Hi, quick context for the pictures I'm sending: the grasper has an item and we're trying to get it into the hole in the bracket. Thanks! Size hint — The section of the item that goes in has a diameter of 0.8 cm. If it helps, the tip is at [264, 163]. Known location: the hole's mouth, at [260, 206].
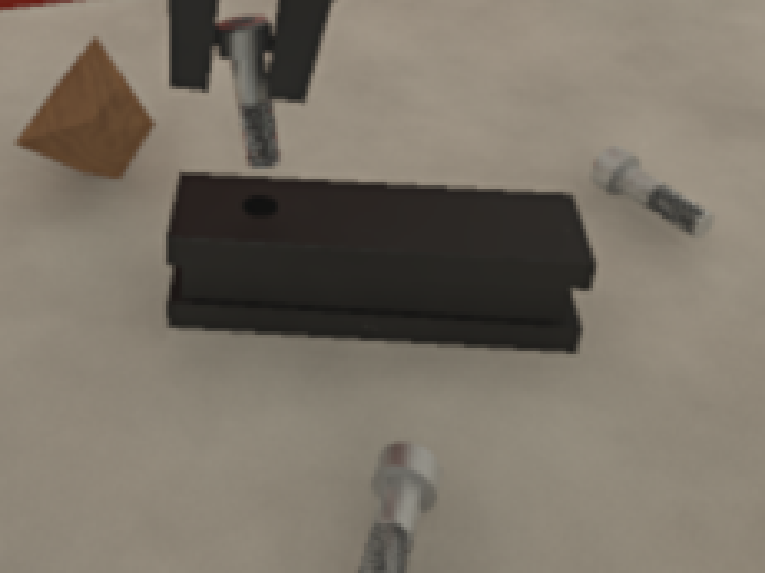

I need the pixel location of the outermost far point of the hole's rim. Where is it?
[260, 195]
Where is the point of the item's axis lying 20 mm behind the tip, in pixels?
[250, 77]
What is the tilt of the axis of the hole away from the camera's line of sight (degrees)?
54°
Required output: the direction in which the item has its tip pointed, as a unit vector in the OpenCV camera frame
[0.16, 0.95, 0.28]
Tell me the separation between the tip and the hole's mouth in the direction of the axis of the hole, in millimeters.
12 mm
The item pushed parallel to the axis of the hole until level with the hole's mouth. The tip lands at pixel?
[263, 206]
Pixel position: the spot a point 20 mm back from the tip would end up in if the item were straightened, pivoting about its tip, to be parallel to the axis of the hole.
[267, 84]
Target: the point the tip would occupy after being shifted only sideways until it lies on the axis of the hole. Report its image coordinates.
[261, 162]
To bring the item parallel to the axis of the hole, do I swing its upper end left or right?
right
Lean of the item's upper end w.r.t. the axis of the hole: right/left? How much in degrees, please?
left, 11°
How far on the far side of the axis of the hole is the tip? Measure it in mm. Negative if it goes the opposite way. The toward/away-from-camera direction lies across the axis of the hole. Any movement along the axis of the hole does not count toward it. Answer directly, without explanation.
0
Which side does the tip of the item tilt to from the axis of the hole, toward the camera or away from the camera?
toward
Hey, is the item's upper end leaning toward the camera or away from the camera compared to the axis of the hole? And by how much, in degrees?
away, 13°
